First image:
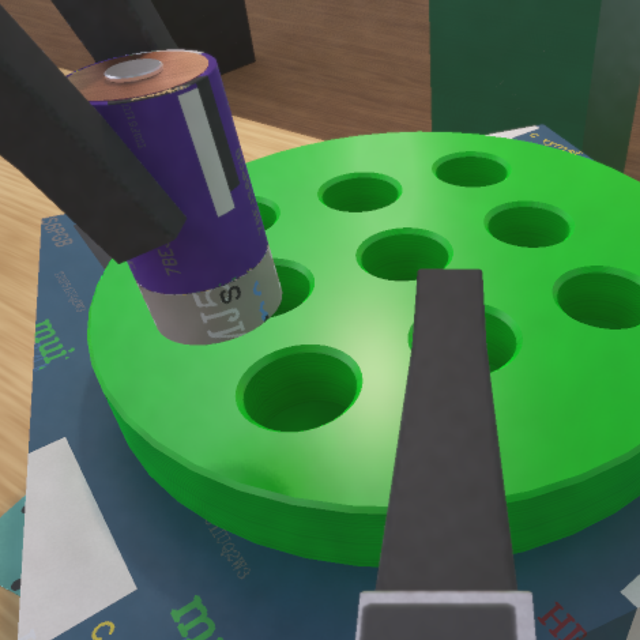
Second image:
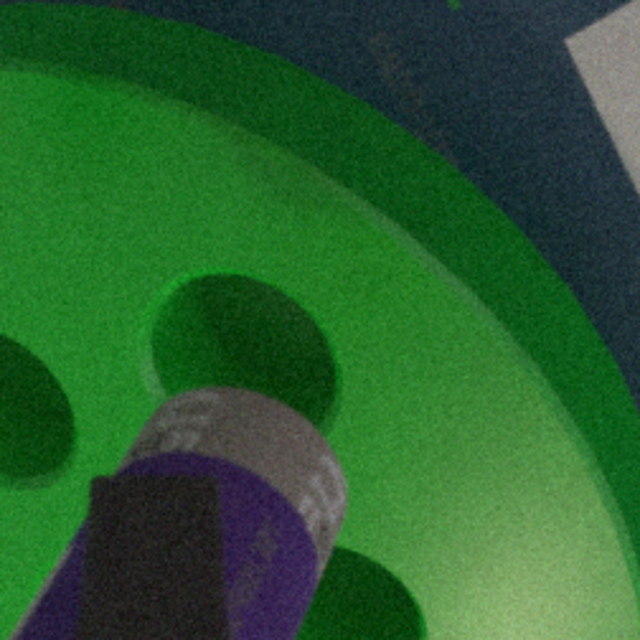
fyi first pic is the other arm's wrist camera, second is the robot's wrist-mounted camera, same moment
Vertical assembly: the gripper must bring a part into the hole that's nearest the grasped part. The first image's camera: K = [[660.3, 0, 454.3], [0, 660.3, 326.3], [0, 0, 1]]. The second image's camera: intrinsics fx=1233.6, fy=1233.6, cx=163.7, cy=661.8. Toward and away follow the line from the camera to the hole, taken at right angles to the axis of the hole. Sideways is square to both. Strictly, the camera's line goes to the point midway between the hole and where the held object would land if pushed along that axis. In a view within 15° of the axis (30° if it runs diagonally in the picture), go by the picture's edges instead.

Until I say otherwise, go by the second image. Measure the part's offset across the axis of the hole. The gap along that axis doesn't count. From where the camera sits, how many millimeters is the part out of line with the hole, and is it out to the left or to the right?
10.3 mm, to the right

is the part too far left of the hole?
no

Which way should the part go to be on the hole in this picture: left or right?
left

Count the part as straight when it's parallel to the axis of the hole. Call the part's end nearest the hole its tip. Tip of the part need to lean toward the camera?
Yes

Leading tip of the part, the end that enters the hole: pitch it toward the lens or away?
Toward the lens

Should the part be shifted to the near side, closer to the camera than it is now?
No

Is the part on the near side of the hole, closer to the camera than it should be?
Yes

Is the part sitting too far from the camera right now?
No

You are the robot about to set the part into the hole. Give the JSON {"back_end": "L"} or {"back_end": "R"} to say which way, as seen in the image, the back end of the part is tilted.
{"back_end": "R"}

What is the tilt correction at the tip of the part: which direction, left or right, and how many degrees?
Right, 3°

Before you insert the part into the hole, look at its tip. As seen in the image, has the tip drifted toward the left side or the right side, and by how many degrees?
The left side, 3 degrees
